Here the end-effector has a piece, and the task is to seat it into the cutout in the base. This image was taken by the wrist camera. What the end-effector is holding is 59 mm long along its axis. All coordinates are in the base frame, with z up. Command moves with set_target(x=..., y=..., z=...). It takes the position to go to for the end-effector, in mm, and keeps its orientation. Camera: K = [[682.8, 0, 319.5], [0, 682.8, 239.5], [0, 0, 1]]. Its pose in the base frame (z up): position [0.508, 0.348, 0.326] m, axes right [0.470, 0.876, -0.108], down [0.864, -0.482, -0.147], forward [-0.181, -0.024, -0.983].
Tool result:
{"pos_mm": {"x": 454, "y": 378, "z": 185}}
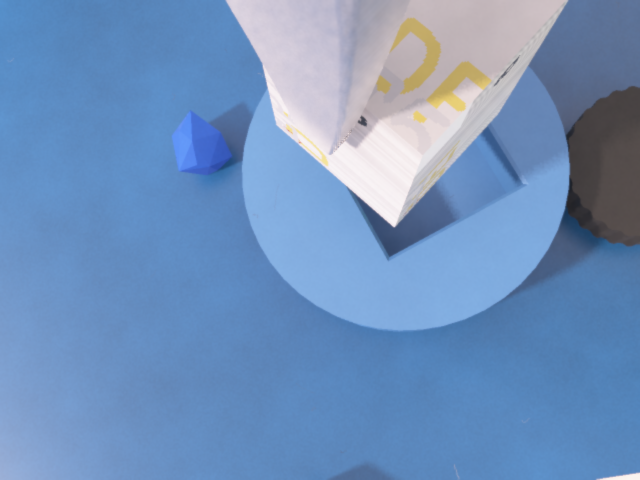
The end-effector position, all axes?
{"x": 454, "y": 378, "z": 185}
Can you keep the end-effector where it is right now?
set_target(x=454, y=378, z=185)
